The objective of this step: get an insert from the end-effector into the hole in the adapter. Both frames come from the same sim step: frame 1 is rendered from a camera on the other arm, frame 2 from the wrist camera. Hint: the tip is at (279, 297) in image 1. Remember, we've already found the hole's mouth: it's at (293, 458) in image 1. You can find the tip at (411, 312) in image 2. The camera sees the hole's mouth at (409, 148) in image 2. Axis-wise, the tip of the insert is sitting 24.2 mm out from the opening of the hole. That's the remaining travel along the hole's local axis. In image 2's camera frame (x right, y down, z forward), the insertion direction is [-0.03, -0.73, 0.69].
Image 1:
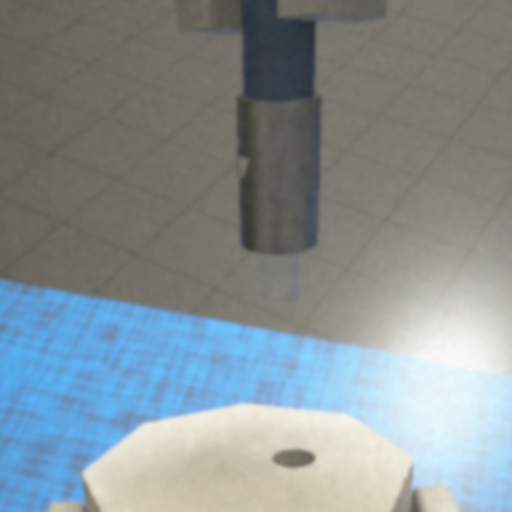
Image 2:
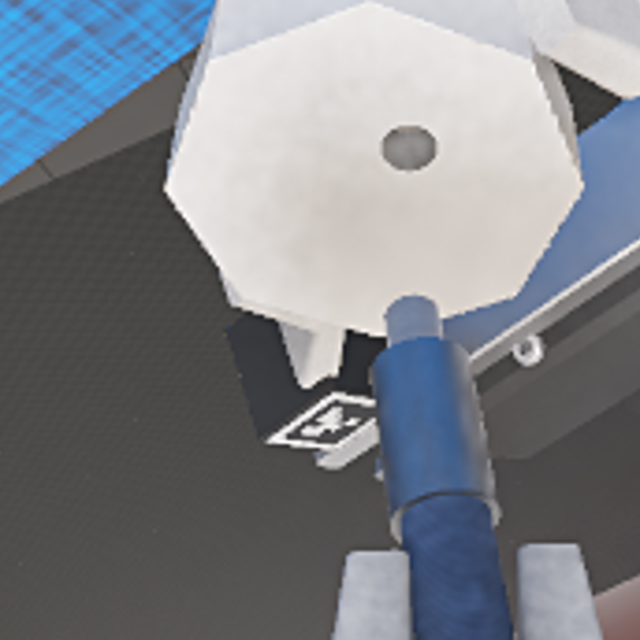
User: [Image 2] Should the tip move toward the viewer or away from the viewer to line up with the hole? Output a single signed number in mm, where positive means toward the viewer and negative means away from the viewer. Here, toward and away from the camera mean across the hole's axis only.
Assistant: 2
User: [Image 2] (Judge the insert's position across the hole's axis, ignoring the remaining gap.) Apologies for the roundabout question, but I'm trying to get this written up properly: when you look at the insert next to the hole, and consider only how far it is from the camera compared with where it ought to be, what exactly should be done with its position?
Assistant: Move it closer to the camera
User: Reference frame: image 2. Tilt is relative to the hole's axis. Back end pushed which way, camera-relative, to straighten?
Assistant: Toward the camera.
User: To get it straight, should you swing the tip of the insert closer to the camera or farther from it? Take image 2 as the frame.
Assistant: farther
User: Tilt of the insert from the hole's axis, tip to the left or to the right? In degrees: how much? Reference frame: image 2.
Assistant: left, 6°
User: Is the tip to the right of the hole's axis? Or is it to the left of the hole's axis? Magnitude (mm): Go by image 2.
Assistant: 0 mm
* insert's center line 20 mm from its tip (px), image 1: (278, 138)
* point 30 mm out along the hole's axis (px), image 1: (289, 249)
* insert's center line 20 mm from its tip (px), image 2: (438, 476)
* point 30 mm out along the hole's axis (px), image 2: (411, 337)
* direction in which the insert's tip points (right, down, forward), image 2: [-0.14, -0.78, 0.61]
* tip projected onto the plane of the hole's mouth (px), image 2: (409, 165)
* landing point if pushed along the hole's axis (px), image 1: (283, 463)
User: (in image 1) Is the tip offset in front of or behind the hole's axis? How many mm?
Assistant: in front, 2 mm
